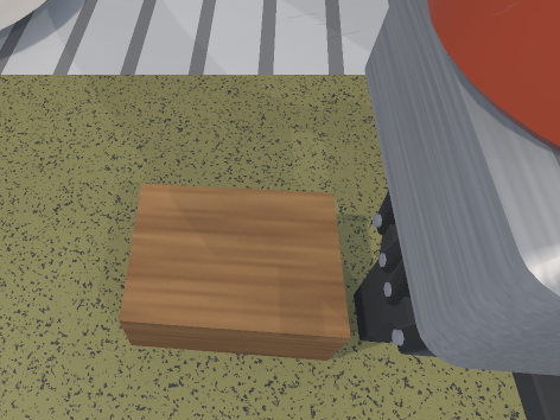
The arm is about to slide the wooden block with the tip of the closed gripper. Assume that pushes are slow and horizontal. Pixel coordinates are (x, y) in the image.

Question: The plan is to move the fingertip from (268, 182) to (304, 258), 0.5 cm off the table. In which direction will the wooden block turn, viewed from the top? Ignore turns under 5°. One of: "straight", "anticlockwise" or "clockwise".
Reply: clockwise

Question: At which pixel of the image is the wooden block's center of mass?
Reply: (231, 269)

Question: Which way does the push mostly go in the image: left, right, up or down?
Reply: down
